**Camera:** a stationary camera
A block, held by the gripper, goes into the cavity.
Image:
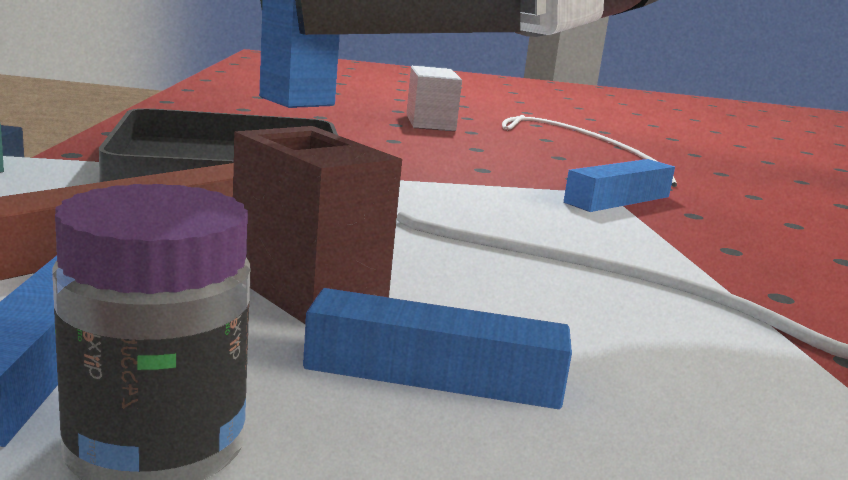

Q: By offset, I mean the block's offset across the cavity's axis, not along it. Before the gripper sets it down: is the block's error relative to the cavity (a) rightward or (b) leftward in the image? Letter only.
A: b
